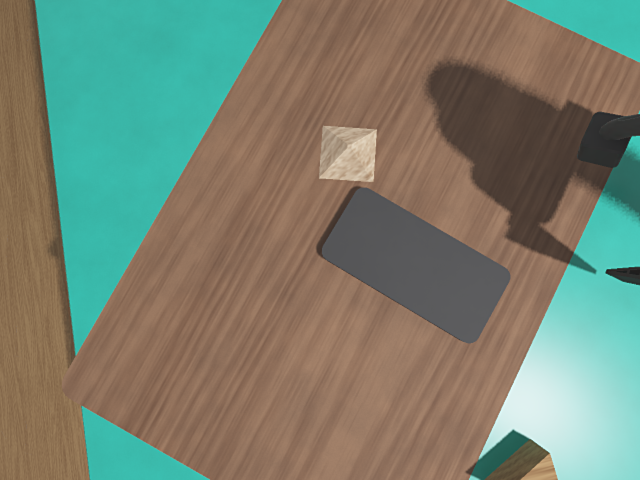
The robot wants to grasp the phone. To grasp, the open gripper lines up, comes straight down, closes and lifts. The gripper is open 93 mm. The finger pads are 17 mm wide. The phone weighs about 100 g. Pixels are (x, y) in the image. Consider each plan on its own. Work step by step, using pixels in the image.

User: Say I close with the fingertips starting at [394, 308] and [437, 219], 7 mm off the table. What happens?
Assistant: Way in: clear.
The fingers overlap it by 3 mm from their tips.
Width at the pads: 79 mm
Once gripped, the pads press on it head-on.
Weight: about 100 g
Center of mass: [414, 263], 1 mm horizontally from the middle of where it's gripped
The pads can hold that.
Answer: It's held firmly, and lifts cleanly.

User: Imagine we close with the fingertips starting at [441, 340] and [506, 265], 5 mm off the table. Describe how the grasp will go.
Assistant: Way in: clear.
The fingers overlap it by 5 mm from their tips.
Width at the pads: 81 mm
Once gripped, the pads press on it about 5° from head-on.
Weight: about 100 g
Center of mass: [414, 263], 65 mm horizontally from the middle of where it's gripped
The pads can hold that.
Answer: It's held firmly, and lifts cleanly.

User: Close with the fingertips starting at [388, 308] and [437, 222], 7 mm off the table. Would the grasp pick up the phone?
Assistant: Way in: clear.
The fingers overlap it by 3 mm from their tips.
Width at the pads: 78 mm
Once gripped, the pads press on it head-on.
Weight: about 100 g
Center of mass: [414, 263], 1 mm horizontally from the middle of where it's gripped
The pads can hold that.
Answer: Yes.
